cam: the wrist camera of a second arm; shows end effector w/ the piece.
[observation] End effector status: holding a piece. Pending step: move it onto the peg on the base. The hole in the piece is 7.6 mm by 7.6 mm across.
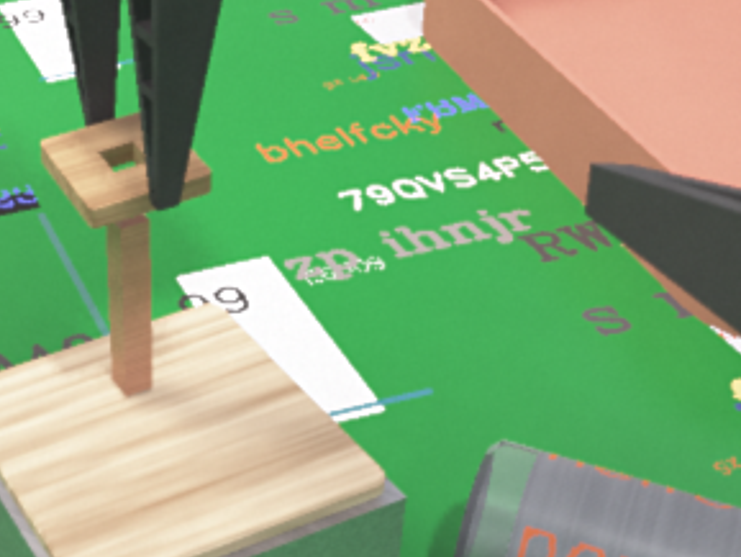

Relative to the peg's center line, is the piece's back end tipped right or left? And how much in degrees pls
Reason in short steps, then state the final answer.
Lower end at (124, 176)
10 mm back along its center line: (122, 135)
If it were straight, that would be at (122, 133)
The difference has a component of 0.0 px left
At about 5.2 px/mm, that's 0.0 / 5.2 = 0.0 mm
Its back end leans asin(0.0 / 10) = 0° that way
=> 0°
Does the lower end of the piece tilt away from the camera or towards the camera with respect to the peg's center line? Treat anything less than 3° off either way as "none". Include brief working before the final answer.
Lower end at (124, 176)
10 mm back along its center line: (122, 135)
If it were straight, that would be at (122, 133)
The difference has a component of 2.0 px towards the camera
At about 2.62 px/mm, that's 2.0 / 2.62 = 0.8 mm
Its back end leans asin(0.8 / 10) = 5° that way, so its lower end points away from the camera
=> Away
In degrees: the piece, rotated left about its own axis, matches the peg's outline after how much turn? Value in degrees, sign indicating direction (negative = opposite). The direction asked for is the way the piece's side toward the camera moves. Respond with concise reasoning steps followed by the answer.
Across its lower end, its midline runs from (65, 194) to (182, 159)
Matched to the peg, that would run from (66, 196) to (181, 157)
So it's rolled about 2° left
=> -2
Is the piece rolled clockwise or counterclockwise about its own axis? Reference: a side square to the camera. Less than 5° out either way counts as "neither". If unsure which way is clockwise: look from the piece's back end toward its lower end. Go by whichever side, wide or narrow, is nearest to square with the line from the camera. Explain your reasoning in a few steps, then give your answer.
Across its lower end, its midline runs from (65, 194) to (182, 159)
Square to the camera, that would run from (59, 178) to (189, 174)
So it's rolled about 24° counterclockwise
=> Counterclockwise
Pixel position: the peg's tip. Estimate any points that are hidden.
(127, 211)
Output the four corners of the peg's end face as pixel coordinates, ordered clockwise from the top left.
(113, 209), (131, 204), (141, 213), (123, 219)
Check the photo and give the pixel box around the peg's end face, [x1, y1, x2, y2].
[113, 204, 141, 219]
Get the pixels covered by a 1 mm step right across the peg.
5.0
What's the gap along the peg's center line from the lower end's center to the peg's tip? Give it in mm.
8.8 mm
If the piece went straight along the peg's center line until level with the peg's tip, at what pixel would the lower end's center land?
(125, 213)
